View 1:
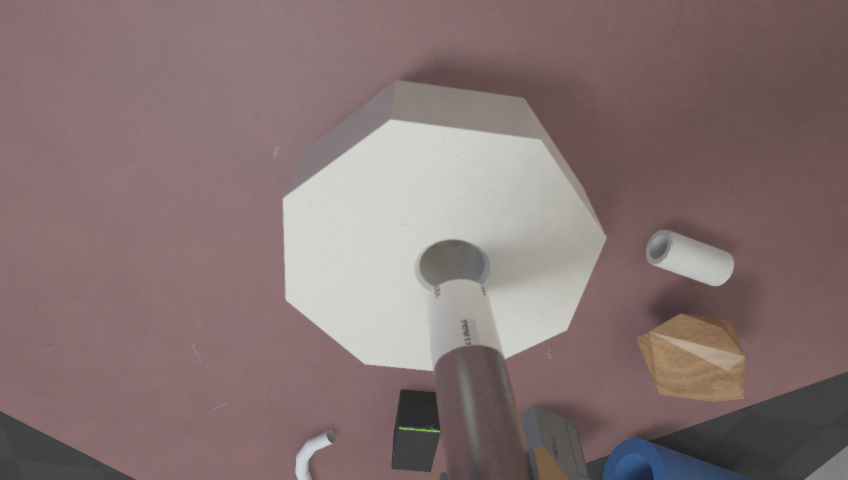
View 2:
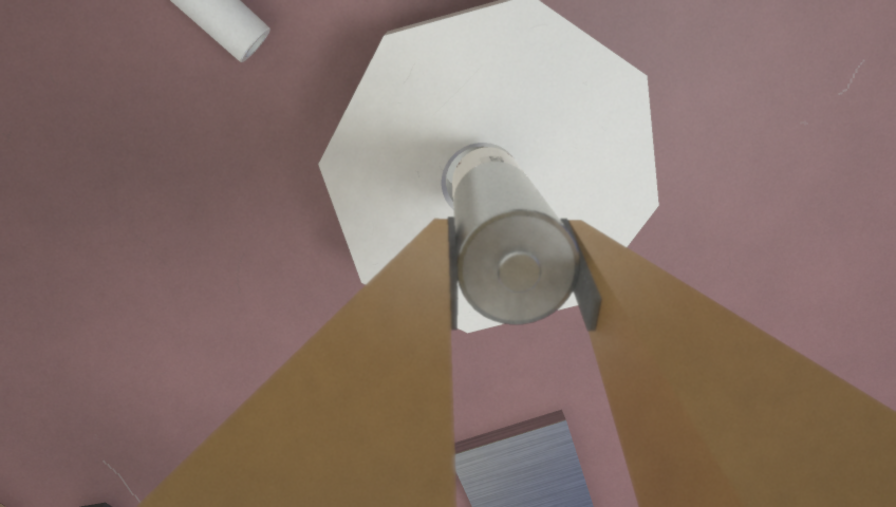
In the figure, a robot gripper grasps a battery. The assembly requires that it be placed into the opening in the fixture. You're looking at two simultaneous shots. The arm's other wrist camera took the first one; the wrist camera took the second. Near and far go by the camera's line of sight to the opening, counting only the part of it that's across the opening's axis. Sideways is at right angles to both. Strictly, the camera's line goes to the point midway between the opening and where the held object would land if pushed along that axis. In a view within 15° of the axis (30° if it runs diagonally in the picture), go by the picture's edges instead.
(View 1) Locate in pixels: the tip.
[456, 301]
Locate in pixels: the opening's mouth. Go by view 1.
[452, 269]
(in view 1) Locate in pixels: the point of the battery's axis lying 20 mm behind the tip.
[467, 358]
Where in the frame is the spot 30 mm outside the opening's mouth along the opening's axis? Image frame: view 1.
[456, 345]
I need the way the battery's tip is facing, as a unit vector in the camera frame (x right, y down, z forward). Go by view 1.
[-0.09, -0.64, 0.76]
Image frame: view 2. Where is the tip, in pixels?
[487, 182]
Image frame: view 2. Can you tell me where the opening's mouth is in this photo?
[481, 182]
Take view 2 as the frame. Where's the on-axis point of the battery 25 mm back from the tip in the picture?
[495, 205]
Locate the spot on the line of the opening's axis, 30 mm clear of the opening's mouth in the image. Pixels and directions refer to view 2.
[497, 220]
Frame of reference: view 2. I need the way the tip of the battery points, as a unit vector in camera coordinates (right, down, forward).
[0.00, -0.32, 0.95]
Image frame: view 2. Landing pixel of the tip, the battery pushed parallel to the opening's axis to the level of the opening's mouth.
[482, 171]
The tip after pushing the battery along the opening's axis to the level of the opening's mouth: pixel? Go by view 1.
[455, 276]
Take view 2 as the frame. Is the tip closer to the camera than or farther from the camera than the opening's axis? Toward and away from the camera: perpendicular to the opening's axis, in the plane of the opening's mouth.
closer
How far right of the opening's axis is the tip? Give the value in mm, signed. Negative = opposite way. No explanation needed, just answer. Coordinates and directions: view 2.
2
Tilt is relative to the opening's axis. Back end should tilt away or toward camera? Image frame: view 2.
away
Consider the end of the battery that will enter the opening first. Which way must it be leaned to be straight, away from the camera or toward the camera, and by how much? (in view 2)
Toward the camera, 6.7°
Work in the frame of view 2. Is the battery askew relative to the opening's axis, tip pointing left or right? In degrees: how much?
1.2° right
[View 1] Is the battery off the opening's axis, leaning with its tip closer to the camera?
yes
